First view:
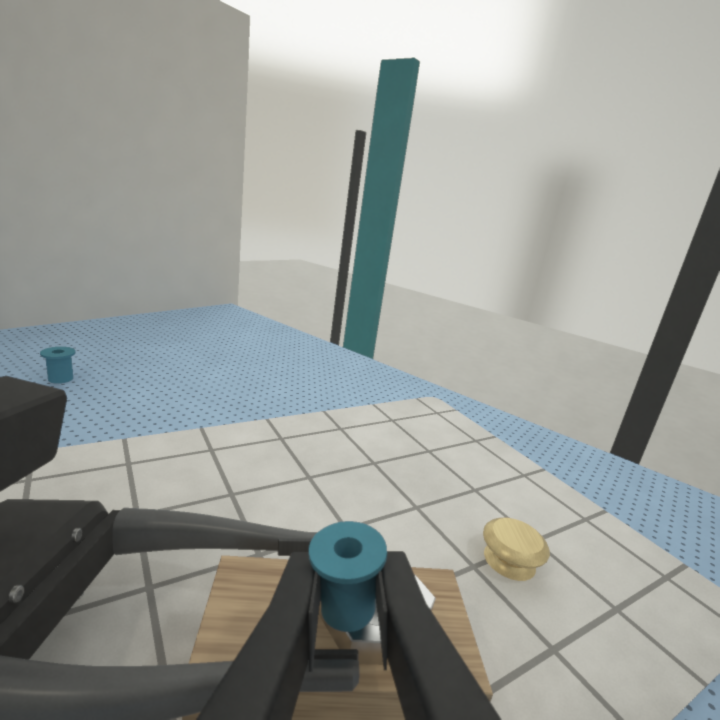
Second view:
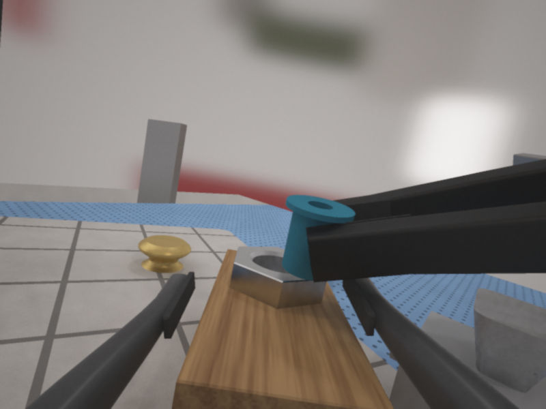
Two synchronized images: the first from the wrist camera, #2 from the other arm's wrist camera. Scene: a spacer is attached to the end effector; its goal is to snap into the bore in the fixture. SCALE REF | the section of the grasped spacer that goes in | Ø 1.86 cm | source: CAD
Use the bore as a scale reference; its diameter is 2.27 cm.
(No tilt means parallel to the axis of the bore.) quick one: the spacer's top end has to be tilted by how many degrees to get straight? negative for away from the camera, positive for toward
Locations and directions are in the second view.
-7.4°

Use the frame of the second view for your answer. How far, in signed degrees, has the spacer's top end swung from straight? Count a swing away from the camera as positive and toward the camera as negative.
-7.4°

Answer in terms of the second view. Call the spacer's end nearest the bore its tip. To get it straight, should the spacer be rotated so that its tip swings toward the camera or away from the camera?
Toward the camera

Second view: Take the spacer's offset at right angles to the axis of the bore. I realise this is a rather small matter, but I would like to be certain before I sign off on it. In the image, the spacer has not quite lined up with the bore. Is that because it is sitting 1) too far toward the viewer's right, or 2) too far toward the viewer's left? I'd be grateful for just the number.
1

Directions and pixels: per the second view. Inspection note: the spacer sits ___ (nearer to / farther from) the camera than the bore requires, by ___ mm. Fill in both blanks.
Nearer to, 10.5 mm
